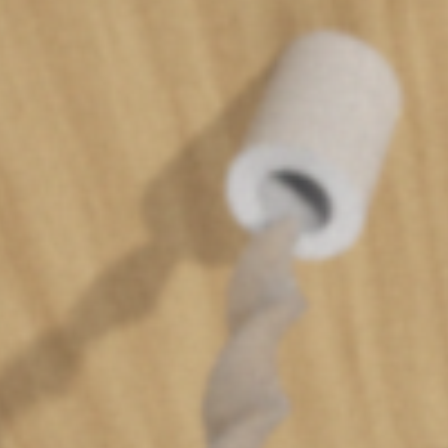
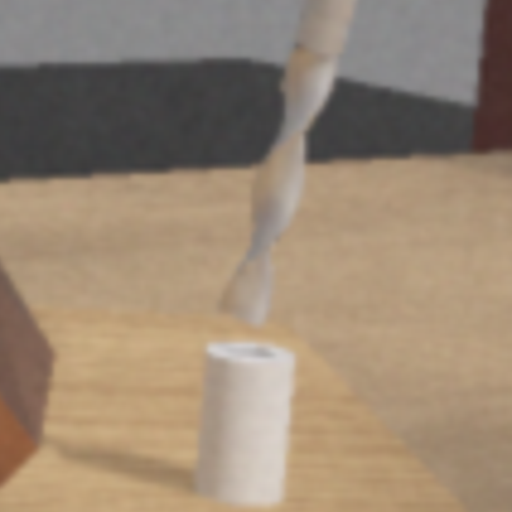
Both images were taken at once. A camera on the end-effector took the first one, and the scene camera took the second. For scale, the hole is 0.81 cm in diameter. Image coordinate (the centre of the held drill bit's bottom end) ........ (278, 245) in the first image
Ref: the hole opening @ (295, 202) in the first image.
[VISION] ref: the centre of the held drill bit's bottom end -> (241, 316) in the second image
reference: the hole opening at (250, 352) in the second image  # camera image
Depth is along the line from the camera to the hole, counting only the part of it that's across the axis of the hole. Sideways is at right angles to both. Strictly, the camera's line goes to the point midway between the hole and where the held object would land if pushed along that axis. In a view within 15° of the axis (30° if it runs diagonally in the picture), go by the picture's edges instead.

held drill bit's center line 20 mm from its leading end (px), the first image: (259, 341)
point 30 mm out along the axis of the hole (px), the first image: (226, 383)
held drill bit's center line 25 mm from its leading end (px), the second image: (282, 169)
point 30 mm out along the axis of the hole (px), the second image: (266, 164)
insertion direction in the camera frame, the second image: [-0.08, 0.99, 0.08]
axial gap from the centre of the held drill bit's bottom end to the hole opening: 5.4 mm
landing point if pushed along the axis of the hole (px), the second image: (238, 350)
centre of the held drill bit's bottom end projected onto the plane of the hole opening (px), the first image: (289, 215)
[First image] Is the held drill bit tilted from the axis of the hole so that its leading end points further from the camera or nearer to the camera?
further
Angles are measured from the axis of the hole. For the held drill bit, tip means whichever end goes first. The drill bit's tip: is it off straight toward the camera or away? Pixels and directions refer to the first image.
Away, by 12°.
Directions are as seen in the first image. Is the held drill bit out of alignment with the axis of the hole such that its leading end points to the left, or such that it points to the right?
left
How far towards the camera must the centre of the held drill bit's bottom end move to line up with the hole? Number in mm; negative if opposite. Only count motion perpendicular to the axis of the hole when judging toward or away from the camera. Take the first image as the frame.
2.0
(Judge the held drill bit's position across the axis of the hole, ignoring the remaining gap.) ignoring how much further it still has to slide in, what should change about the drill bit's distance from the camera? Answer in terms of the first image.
make it closer
